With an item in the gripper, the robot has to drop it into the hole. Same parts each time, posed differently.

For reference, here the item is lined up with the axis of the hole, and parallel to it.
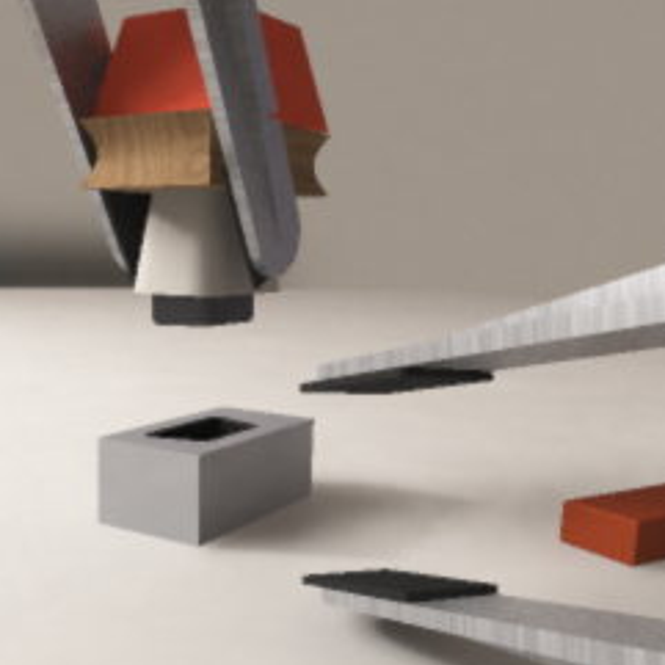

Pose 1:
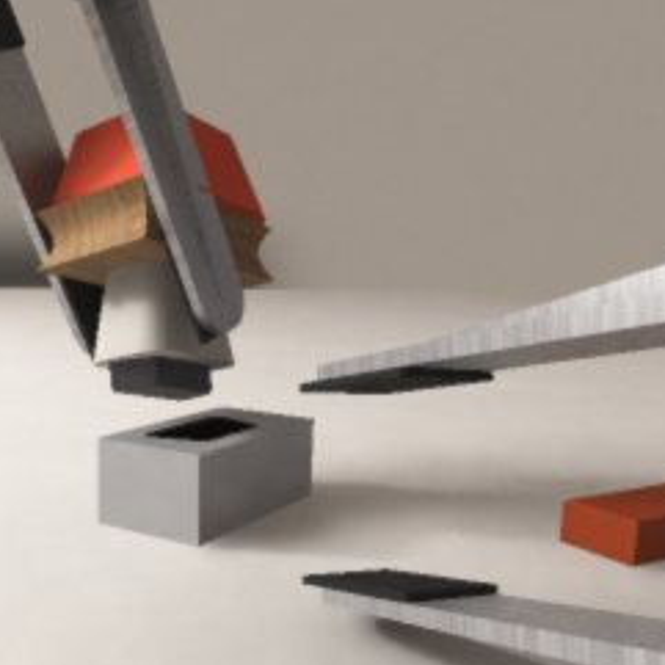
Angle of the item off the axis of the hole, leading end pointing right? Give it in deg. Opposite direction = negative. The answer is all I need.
4
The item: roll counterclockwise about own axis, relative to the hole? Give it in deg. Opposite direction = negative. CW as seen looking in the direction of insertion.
-3
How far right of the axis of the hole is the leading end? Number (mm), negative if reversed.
-11
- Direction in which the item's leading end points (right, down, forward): [0.05, 1.00, -0.09]

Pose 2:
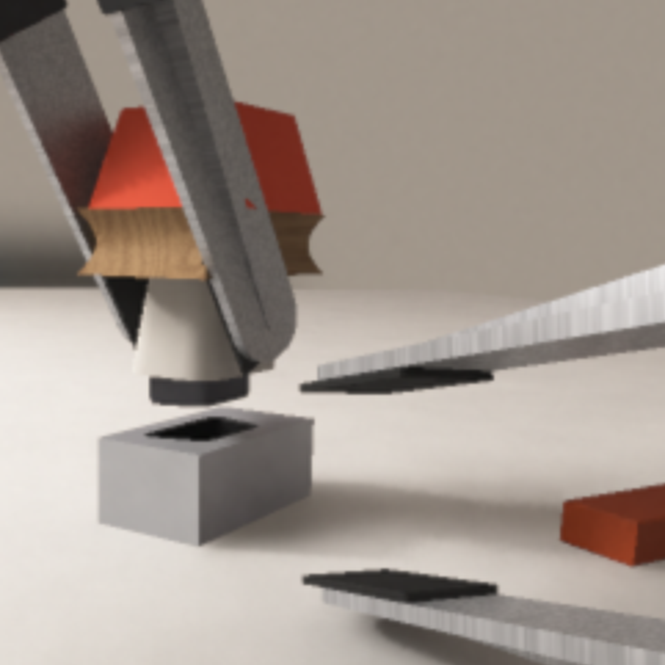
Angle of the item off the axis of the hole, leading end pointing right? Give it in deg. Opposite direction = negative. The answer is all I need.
0
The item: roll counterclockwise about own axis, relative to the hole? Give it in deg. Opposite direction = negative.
0
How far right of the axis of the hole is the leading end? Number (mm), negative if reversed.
-1
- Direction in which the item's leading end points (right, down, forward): [-0.01, 0.97, 0.23]

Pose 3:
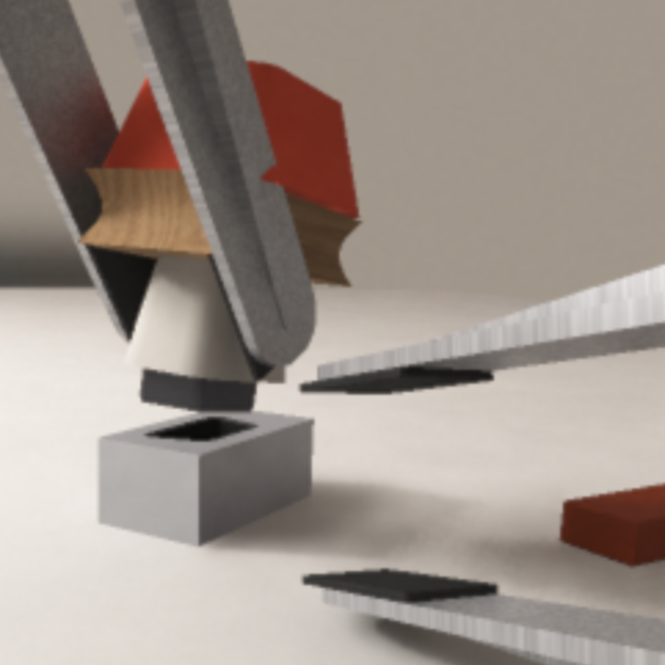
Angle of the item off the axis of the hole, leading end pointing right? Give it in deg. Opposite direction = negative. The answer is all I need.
-7
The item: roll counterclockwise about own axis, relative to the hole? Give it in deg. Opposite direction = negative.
-2
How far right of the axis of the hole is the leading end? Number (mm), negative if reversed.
-1
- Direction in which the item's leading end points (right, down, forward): [-0.14, 0.98, 0.14]

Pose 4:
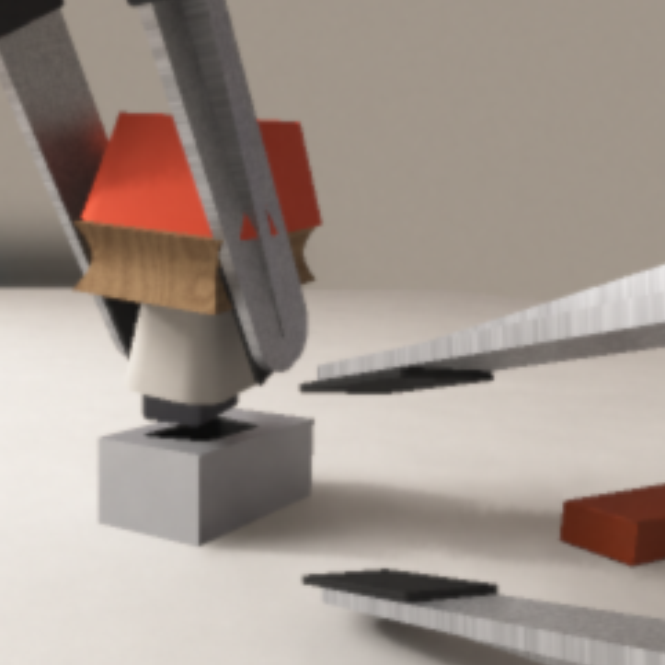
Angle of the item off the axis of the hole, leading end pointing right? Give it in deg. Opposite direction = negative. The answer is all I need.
-2
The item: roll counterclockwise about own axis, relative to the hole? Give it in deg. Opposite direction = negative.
6
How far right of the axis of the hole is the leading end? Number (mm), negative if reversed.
-3
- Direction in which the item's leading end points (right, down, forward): [-0.05, 0.93, 0.36]

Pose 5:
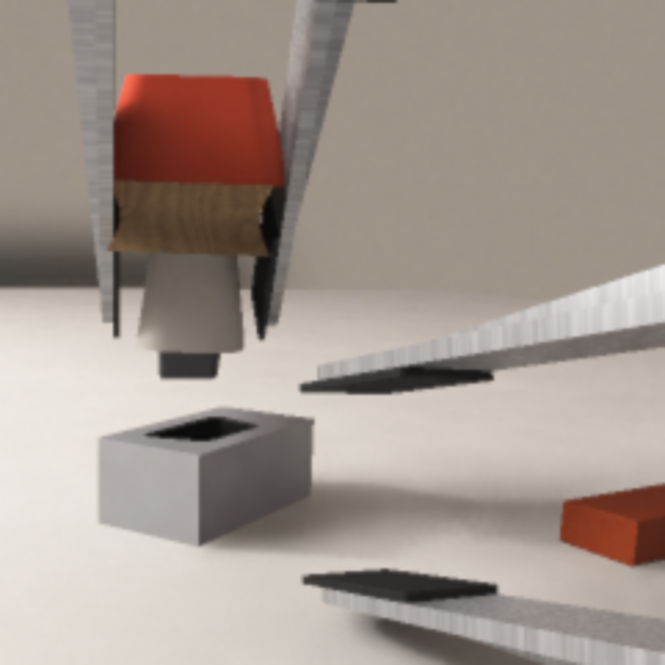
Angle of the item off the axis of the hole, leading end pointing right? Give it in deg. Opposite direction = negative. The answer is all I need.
-1
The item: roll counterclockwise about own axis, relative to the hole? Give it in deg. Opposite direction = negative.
31
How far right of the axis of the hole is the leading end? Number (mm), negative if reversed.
-4
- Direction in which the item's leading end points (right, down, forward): [-0.03, 0.96, 0.28]

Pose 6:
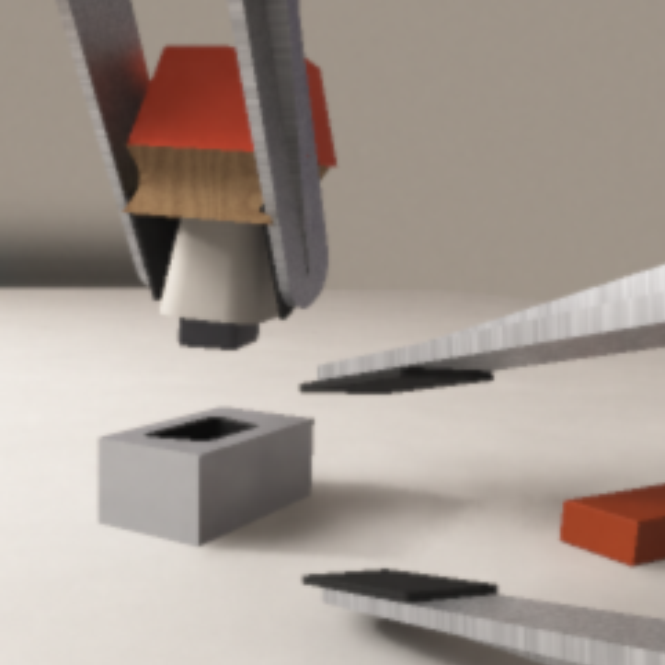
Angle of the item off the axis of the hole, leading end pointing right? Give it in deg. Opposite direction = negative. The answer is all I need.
-3
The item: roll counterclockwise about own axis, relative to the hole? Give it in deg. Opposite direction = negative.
15
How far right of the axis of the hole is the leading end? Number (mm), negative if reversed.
4
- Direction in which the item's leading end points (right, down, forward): [-0.07, 0.96, 0.27]

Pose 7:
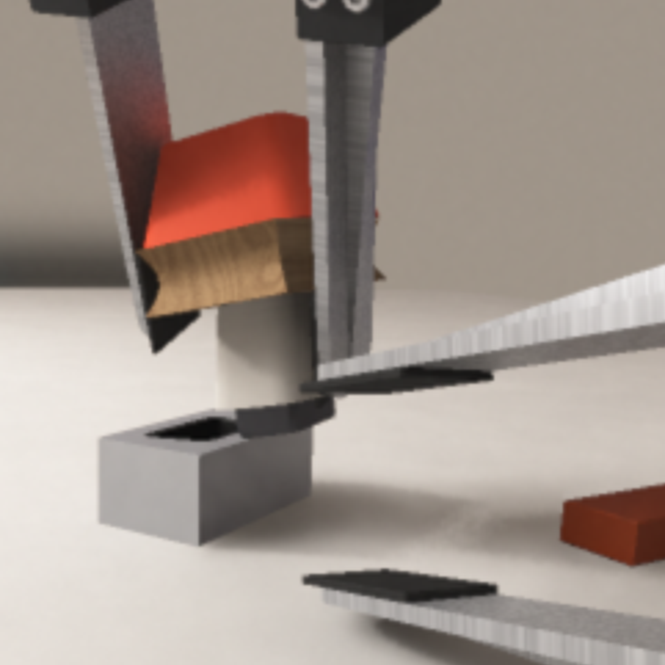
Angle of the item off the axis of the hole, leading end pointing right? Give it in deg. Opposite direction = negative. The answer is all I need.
10
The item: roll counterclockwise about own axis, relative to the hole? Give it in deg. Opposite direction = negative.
2
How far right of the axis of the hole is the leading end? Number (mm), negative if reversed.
23
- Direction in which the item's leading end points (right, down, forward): [0.16, 0.98, 0.14]
